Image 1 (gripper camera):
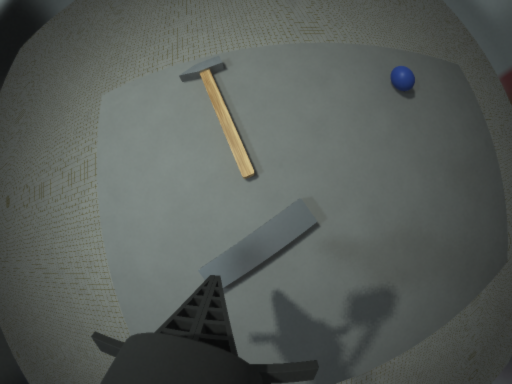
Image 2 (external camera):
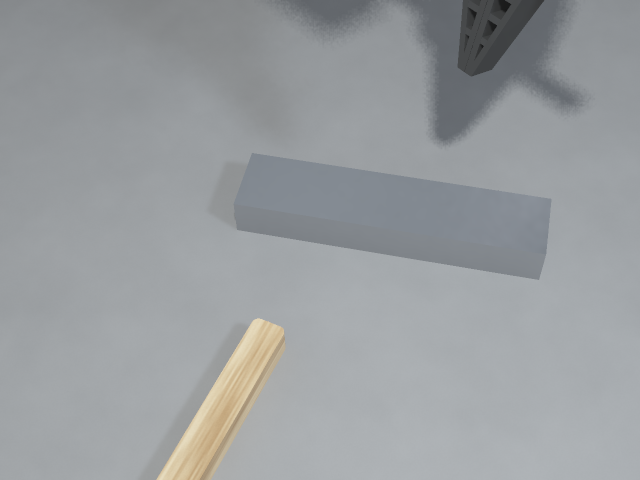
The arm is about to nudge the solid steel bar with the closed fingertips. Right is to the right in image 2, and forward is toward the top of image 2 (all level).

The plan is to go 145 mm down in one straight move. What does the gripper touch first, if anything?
The solid steel bar
